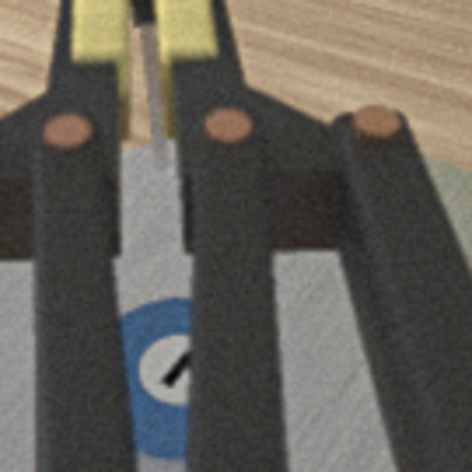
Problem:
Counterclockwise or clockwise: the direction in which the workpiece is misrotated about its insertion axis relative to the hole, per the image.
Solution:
counterclockwise
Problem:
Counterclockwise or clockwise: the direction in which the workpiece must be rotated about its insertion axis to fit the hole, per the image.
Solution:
clockwise
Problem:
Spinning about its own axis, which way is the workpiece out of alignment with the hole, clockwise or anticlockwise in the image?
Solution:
It's out anticlockwise.
